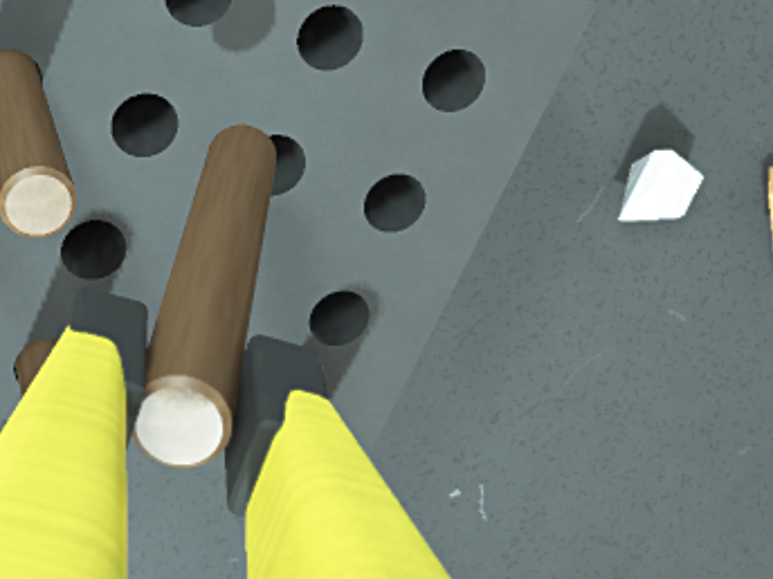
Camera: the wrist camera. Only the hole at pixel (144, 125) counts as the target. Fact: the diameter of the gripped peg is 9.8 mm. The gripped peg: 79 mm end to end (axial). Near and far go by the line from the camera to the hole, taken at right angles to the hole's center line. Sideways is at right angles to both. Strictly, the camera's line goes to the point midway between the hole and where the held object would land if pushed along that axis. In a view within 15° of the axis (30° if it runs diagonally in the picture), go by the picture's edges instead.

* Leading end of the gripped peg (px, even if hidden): (242, 155)
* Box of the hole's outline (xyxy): [110, 93, 178, 157]
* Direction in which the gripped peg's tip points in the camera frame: [0.12, -0.36, 0.93]
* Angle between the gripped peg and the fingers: 7°
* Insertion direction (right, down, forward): [-0.18, -0.42, 0.89]
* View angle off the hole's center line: 24°
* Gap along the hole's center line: 22 mm
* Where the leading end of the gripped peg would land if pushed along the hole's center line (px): (209, 100)
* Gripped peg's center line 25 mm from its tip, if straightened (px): (287, 230)
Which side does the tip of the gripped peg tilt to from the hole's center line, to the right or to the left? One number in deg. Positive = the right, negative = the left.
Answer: 14
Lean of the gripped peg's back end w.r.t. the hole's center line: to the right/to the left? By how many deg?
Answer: 14° left
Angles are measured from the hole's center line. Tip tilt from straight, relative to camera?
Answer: 12° away from the camera.
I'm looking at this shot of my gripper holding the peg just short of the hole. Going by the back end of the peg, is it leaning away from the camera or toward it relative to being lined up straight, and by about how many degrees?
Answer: Toward the camera, 12°
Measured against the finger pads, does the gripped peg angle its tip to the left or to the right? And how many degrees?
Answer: 7° right
